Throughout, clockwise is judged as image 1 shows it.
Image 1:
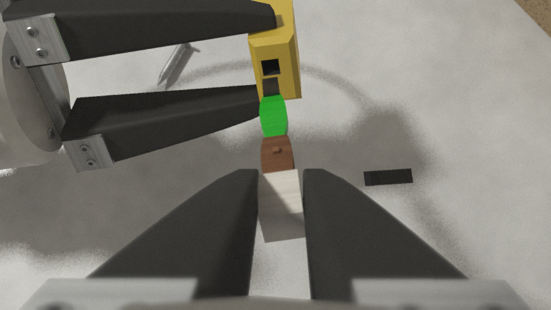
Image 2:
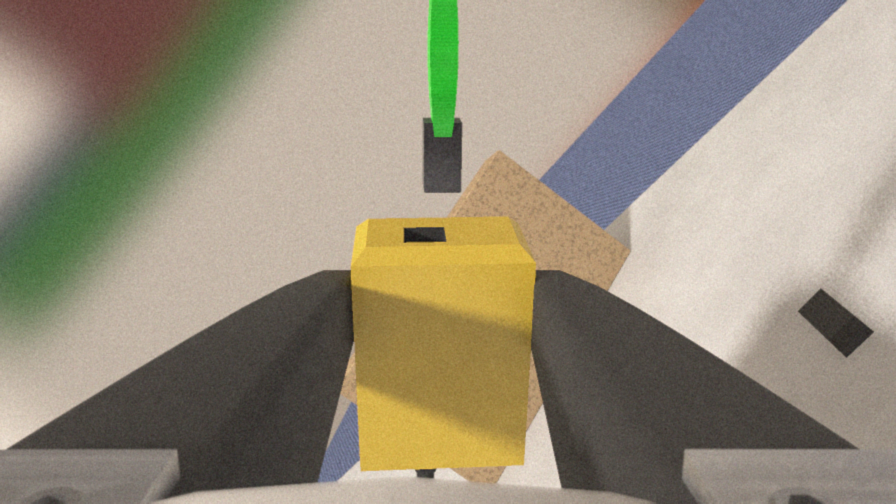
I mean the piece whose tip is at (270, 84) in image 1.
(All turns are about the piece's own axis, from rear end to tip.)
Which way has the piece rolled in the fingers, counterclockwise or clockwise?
counterclockwise
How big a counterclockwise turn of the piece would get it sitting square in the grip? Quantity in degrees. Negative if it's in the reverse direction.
-7.5
